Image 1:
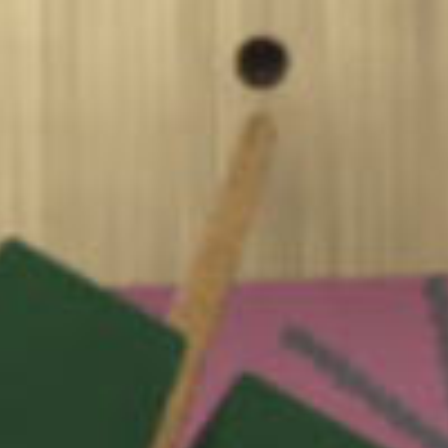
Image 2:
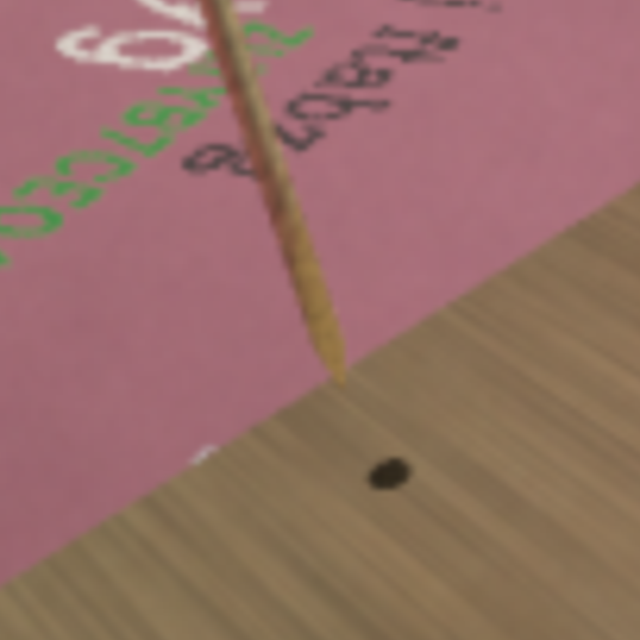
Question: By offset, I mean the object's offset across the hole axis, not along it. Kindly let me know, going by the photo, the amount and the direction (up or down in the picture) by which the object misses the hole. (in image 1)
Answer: Down, 3 mm
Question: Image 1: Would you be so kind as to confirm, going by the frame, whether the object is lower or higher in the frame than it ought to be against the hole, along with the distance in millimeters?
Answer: Lower, 3 mm
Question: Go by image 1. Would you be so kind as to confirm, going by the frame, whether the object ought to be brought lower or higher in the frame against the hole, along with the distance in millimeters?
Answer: Higher, 3 mm
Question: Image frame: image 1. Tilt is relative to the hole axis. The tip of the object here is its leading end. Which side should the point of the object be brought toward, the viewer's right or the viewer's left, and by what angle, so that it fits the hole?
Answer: The viewer's left, 6°
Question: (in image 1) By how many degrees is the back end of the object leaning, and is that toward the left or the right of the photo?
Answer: 6°, toward the left.
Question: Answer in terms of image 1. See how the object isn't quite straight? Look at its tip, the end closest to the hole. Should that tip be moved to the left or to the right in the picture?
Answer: Left
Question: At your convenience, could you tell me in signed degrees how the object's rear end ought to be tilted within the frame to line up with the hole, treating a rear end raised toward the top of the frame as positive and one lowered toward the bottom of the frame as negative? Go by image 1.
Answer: +13°
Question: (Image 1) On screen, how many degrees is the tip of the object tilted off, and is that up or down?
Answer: 13°, up
